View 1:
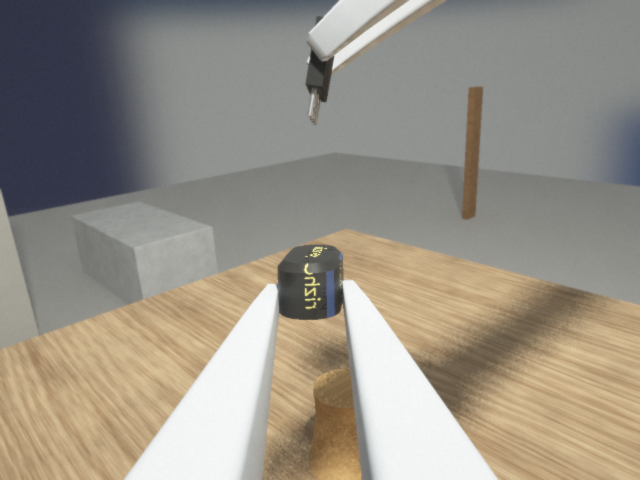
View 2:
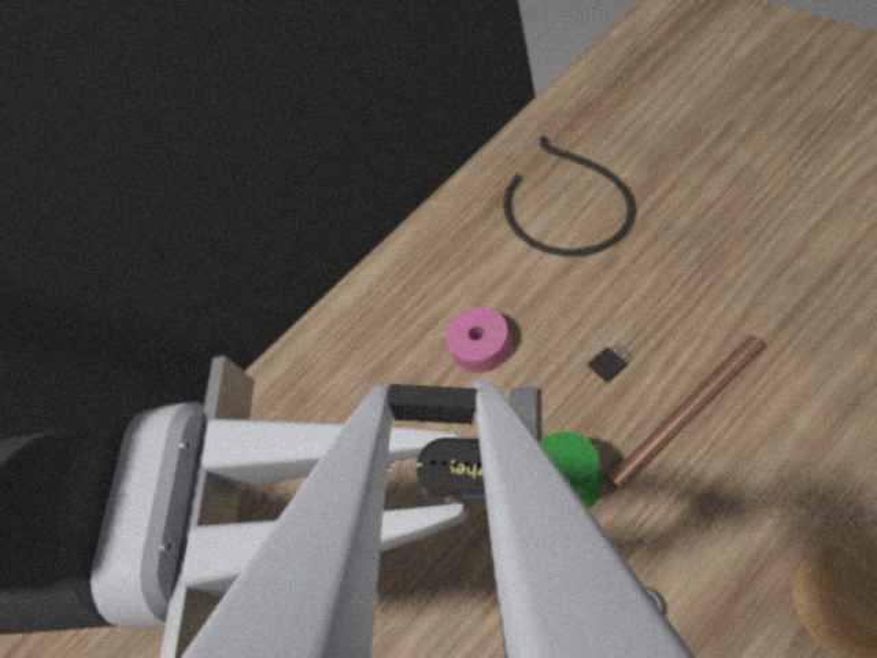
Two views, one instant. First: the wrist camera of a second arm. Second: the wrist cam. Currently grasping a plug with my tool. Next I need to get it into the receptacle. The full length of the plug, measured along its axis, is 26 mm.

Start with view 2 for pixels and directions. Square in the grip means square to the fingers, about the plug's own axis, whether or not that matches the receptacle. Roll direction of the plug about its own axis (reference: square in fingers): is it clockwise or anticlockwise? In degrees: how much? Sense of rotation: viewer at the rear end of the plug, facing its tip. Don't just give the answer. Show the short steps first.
Across its tip, its midline runs from (403,417) to (465,421)
Square in the fingers, that would run from (403,421) to (465,418)
So it's rolled about 6° clockwise
Final answer: clockwise, 6 deg

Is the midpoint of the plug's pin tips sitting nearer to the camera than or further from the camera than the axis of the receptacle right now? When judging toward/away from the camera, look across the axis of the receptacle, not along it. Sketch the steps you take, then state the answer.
View 2: tip at (434,419), receptacle at (456,463)
View 1: tip at (312,120), receptacle at (309,255)
Let g be the gap along the axis, d the offset away from view 2's camera, and s the offset to the right in view 2
s ≈ -2.0 mm
In view 2 it looks 11.8 mm out along the axis: 0.33 g + 0.94 d + 0.01 s = 11.8
In view 1 it looks 38.5 mm out along the axis: 0.98 g - 0.05 d + 0.21 s = 38.5
Solving: g = 39.6 mm, d = -1.3 mm
Final answer: nearer

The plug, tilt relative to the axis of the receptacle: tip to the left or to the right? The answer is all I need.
left

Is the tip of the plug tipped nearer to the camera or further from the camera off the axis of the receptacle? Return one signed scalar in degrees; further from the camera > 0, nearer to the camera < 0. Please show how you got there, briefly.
Tip at (434,419)
20 mm back along its center line: (433,401)
If it were straight, that would be at (423,385)
The difference has a component of 17.6 px nearer to the camera
At about 4.08 px/mm, that's 17.6 / 4.08 = 4.3 mm
Its rear end leans asin(4.3 / 20) = 12° that way, so its tip points further from the camera
Final answer: 12
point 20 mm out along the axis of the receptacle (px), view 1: (307,189)
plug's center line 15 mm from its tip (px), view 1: (321,67)
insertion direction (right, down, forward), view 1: [0.02, 0.98, 0.19]
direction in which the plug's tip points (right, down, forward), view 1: [-0.17, 0.98, 0.08]
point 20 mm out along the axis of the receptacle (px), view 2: (449,439)
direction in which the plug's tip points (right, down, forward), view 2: [0.01, 0.33, 0.95]
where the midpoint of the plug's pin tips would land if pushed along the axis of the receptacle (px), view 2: (451,470)
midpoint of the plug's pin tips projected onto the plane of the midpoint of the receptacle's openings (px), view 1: (315,256)
